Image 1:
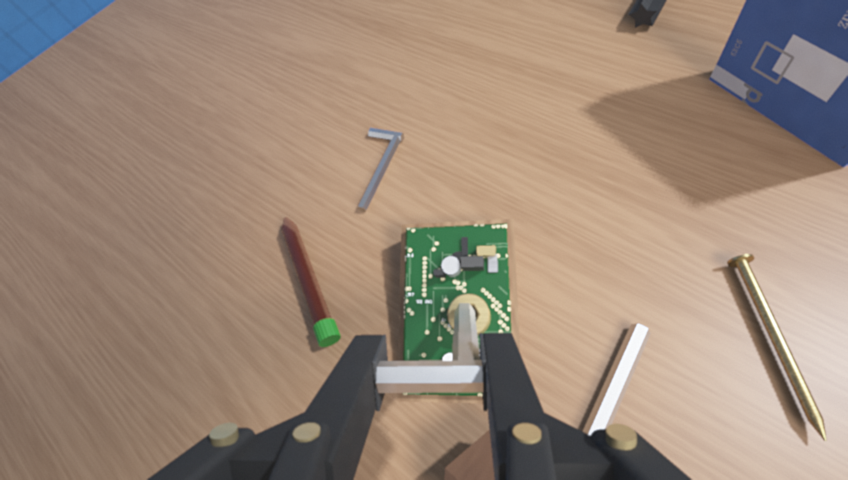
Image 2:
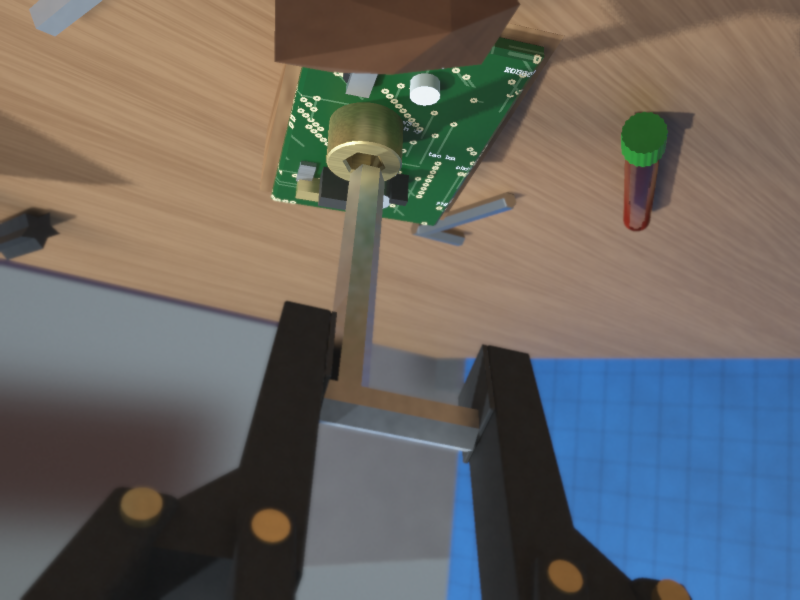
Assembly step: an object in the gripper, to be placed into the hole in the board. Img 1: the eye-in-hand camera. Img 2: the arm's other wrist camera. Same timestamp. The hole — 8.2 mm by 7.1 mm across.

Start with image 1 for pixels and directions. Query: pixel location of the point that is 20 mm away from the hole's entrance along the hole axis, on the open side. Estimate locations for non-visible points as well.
(462, 308)
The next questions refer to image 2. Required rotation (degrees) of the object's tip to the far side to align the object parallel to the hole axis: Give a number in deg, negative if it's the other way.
-22
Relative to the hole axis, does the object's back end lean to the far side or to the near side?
near side
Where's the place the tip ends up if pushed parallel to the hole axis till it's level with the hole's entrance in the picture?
(368, 168)
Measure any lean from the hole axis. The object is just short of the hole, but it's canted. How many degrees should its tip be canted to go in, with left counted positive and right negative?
+2°
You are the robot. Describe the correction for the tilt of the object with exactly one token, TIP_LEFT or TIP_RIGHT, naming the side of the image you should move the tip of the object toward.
TIP_LEFT
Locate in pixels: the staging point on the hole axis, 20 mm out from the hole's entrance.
(359, 247)
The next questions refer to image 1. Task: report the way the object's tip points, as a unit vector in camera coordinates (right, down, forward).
[0.08, -0.10, 0.99]
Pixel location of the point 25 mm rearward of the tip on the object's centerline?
(465, 330)
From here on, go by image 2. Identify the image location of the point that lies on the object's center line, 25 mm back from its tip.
(359, 253)
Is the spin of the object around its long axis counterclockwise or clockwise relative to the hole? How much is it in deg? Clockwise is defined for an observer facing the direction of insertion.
0°
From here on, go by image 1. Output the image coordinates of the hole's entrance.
(468, 314)
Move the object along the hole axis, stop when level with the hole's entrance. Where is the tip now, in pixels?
(465, 311)
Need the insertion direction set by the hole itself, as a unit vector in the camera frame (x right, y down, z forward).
[0.19, 0.27, 0.94]
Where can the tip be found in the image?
(464, 311)
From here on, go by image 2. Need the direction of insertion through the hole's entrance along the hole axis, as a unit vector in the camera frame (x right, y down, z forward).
[0.03, -0.92, 0.40]
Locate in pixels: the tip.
(367, 177)
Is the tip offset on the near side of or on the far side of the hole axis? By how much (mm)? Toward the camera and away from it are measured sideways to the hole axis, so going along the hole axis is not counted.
1.3 mm to the far side
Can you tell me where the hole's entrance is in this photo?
(364, 164)
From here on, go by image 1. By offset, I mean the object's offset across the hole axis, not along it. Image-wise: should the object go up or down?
Down
